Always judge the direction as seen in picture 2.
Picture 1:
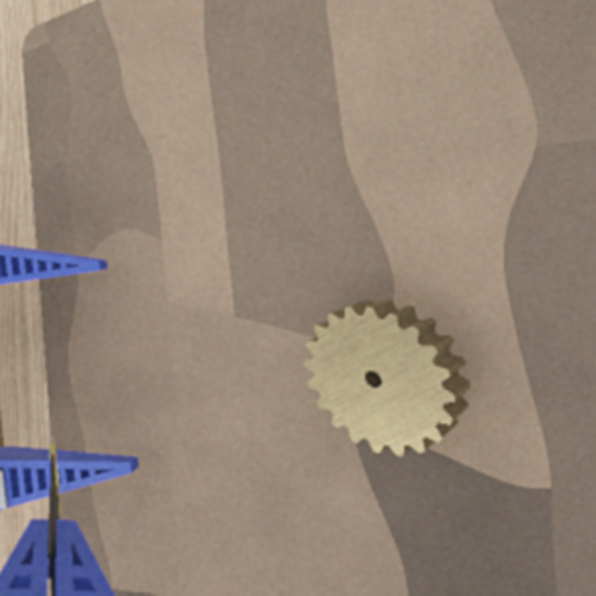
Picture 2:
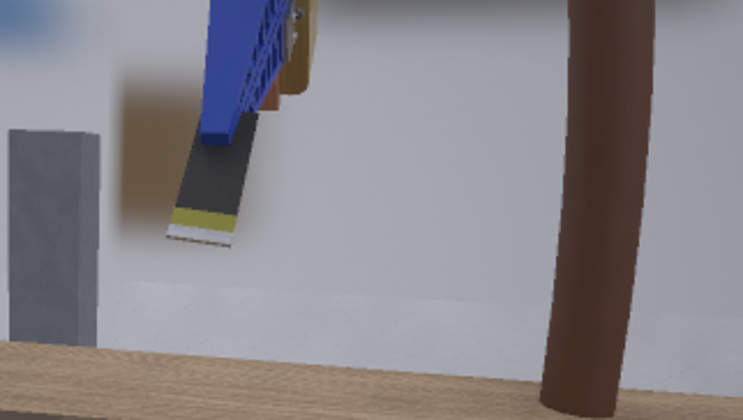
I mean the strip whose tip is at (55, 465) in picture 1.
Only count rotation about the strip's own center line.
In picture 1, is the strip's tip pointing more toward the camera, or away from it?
away
